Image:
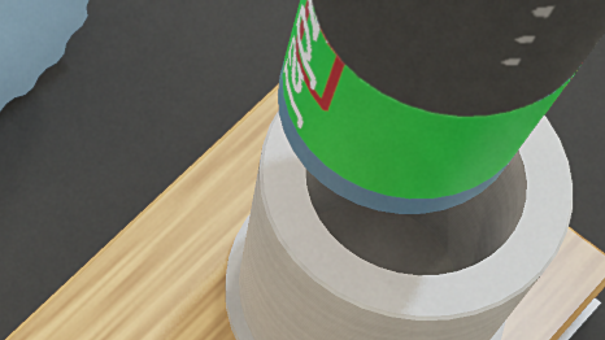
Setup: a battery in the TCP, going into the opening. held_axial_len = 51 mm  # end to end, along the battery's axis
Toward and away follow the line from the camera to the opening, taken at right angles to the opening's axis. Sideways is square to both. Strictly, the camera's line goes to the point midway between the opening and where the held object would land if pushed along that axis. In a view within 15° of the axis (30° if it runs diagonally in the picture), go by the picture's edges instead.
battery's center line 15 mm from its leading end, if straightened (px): (433, 12)
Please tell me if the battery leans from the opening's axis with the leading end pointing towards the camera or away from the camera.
away
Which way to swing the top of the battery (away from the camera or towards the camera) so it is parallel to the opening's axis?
away
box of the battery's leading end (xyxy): [277, 1, 520, 214]
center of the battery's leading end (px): (398, 104)
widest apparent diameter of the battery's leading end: 246 px
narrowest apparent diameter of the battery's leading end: 211 px
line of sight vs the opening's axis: 33°
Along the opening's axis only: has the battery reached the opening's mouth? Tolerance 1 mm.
no
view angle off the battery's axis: 34°
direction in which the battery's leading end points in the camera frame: [-0.01, 0.30, 0.95]
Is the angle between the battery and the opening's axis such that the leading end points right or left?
left
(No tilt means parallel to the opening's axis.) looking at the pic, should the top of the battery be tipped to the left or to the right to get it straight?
left
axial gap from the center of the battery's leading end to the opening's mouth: 18.1 mm
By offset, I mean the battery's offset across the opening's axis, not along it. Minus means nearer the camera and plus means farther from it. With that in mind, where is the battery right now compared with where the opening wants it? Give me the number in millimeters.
-4.1 mm
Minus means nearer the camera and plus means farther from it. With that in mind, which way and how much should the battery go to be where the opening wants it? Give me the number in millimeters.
+4.1 mm
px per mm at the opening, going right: 8.3
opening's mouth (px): (415, 176)
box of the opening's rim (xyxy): [305, 83, 526, 274]
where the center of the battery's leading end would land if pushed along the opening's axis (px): (366, 189)
